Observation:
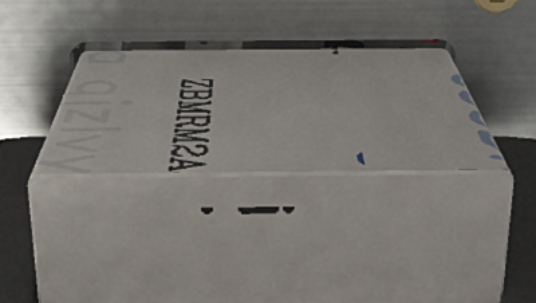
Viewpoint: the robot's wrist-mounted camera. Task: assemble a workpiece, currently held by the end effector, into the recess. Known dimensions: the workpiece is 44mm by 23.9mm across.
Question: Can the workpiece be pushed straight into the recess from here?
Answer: Yes. It's lined up and straight, so slide it straight in.
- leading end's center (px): (265, 139)
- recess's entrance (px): (263, 139)
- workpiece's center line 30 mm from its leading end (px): (271, 275)
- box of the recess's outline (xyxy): [68, 39, 456, 233]
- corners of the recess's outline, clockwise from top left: (68, 41), (456, 39), (442, 229), (82, 233)
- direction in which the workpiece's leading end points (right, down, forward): [-0.02, -0.37, 0.93]
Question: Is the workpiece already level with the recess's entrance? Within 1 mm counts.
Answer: yes
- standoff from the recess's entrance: 0.2 mm
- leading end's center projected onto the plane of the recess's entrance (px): (265, 139)
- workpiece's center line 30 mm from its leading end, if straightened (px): (271, 275)
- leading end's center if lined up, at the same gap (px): (263, 140)
